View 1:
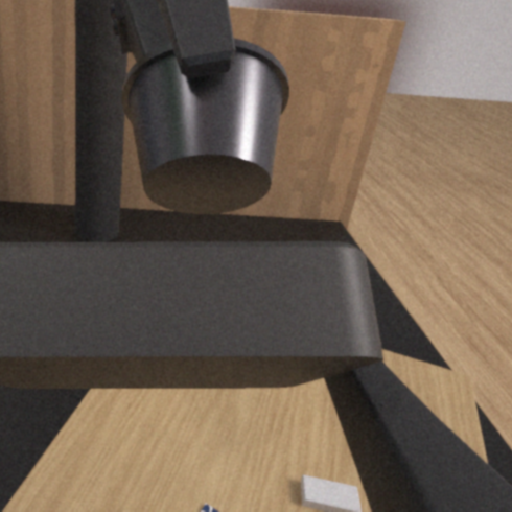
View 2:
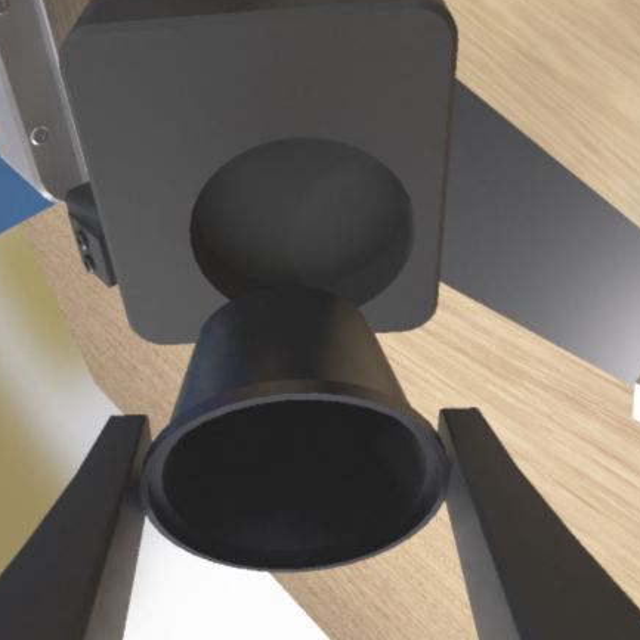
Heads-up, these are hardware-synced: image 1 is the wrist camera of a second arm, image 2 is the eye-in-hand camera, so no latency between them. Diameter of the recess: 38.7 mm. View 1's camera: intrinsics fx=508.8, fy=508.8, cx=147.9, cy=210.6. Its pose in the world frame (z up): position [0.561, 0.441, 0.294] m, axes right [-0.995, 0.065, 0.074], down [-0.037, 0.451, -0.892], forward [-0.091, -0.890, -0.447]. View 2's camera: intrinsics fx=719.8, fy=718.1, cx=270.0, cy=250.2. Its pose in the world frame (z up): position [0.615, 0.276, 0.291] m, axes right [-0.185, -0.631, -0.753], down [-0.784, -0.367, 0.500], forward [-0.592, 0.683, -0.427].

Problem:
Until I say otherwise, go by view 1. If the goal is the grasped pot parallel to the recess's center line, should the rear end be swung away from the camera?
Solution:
No
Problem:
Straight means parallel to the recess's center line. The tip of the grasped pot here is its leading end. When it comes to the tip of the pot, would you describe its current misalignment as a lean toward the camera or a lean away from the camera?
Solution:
Toward
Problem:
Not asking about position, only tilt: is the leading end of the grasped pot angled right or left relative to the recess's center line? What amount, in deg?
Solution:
Left, 1°
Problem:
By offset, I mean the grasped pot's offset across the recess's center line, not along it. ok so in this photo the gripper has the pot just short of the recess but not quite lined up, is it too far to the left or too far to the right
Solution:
too far to the right
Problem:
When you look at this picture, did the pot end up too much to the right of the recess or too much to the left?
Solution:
right
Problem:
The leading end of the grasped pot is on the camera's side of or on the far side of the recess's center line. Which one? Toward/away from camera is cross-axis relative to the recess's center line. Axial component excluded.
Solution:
Camera's side
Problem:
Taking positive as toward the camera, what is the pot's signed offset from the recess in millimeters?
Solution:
+3.0 mm
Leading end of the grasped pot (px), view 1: (206, 187)
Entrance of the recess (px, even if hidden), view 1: (186, 296)
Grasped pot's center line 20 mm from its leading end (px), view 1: (204, 111)
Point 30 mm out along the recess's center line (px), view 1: (182, 165)
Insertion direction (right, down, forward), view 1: [0.00, 0.92, -0.39]
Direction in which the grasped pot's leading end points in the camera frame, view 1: [-0.02, 0.90, -0.43]
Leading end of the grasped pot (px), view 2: (285, 353)
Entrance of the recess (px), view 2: (302, 237)
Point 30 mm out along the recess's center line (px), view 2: (308, 364)
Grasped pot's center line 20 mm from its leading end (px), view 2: (293, 466)
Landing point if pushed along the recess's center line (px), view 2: (283, 260)
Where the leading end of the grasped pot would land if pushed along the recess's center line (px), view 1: (211, 292)
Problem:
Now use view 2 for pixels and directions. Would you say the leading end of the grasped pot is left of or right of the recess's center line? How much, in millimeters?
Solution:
Left, 3.3 mm
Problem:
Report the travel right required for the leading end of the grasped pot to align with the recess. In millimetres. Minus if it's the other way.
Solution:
3.3
